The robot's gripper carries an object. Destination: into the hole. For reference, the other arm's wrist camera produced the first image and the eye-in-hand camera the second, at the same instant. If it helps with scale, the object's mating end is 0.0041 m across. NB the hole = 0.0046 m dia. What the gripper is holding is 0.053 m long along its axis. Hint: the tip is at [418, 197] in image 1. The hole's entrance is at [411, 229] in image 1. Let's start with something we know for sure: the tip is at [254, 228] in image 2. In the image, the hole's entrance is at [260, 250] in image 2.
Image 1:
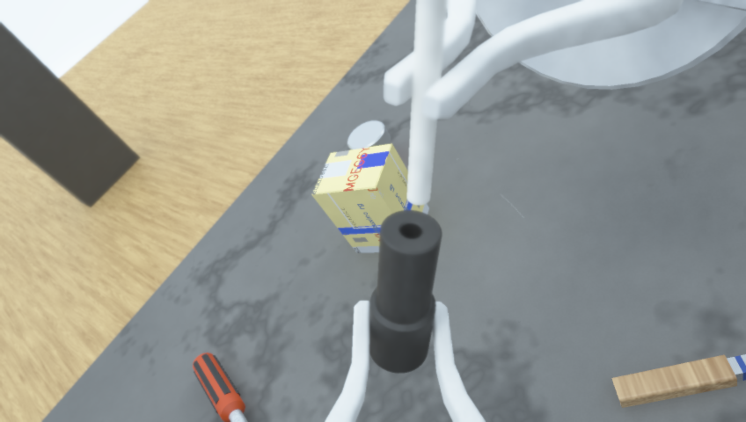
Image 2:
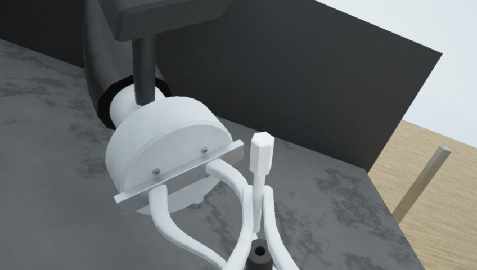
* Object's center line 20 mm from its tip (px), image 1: [425, 100]
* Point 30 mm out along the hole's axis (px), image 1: [425, 102]
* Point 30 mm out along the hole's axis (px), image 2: [261, 211]
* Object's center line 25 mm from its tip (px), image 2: [258, 192]
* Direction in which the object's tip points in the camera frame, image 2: [-0.02, 0.74, 0.67]
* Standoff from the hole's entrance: 12.6 mm
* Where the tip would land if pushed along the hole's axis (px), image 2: [254, 244]
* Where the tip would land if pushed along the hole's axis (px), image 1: [413, 244]
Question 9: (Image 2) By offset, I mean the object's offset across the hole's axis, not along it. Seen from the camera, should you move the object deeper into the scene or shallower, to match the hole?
Shallower
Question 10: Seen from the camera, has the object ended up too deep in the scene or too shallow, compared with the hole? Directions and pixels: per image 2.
Too deep
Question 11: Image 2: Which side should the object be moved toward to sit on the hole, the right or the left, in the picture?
right
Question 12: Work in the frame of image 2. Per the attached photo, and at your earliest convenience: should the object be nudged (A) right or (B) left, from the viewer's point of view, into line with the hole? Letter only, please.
A
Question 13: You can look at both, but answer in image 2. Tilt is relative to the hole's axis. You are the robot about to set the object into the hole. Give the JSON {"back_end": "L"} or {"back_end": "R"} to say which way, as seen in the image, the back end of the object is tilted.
{"back_end": "R"}
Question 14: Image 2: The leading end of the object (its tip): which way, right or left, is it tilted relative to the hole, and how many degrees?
Left, 2.2°
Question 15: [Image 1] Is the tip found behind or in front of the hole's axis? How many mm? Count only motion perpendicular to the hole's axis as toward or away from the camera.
In front, 4.0 mm
